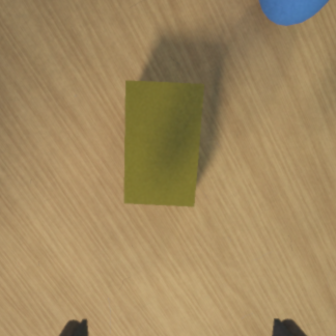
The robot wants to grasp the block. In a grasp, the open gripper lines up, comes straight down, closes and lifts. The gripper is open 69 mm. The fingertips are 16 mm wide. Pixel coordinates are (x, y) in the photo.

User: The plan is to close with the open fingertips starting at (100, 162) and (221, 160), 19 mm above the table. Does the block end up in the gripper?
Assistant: Yes
